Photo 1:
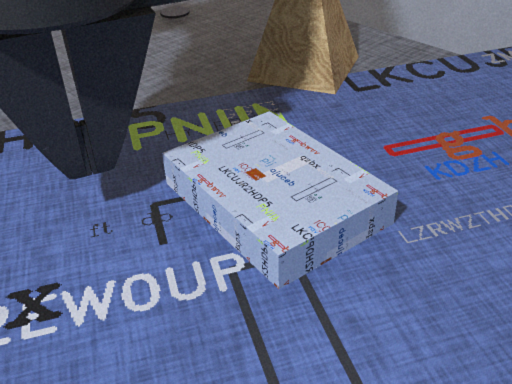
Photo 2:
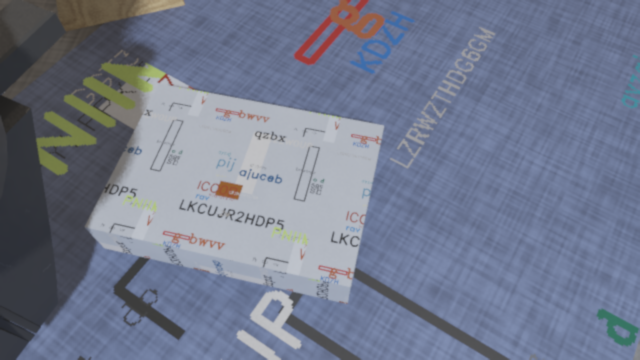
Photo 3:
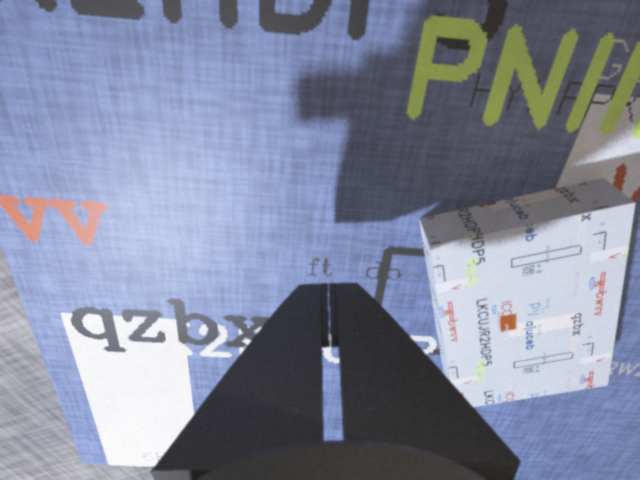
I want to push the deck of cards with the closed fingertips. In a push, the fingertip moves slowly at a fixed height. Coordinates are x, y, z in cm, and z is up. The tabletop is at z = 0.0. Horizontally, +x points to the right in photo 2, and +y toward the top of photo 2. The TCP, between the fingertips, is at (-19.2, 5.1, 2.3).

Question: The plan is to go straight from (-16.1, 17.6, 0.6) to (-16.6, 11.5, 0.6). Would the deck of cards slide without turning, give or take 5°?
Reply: No.
